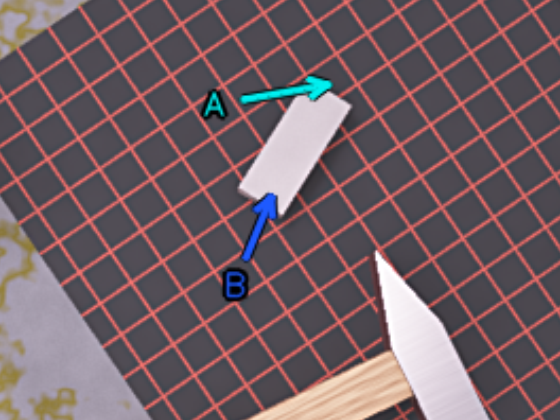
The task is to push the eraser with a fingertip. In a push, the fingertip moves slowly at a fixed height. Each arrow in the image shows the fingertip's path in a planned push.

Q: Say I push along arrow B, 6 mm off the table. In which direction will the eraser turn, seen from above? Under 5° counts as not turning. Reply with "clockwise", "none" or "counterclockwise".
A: none
